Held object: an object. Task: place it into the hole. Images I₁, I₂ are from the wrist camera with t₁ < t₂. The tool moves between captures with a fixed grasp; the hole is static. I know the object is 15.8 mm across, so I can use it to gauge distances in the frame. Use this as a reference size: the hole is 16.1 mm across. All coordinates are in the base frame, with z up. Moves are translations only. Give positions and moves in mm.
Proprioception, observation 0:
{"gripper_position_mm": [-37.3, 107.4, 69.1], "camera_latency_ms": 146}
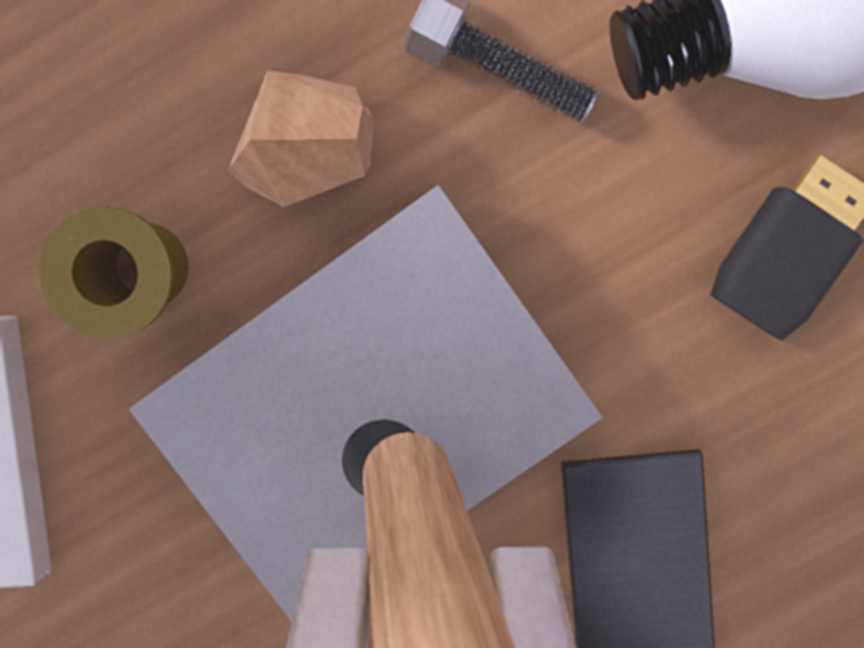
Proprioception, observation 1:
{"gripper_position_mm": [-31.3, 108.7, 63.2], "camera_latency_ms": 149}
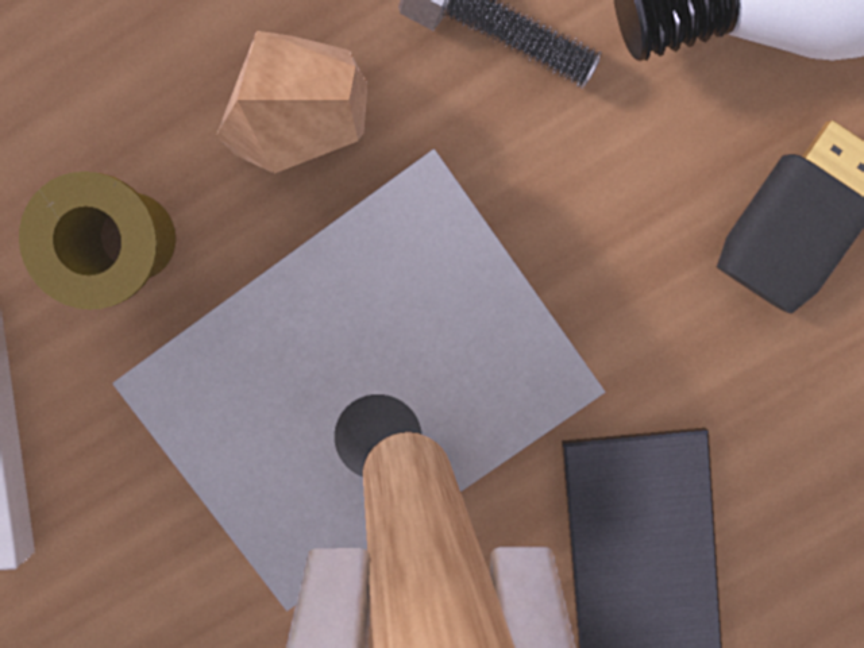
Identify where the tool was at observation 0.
[-37.3, 107.4, 69.1]
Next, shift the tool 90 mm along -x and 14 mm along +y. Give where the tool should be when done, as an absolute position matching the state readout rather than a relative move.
[-121.3, 122.7, 63.2]
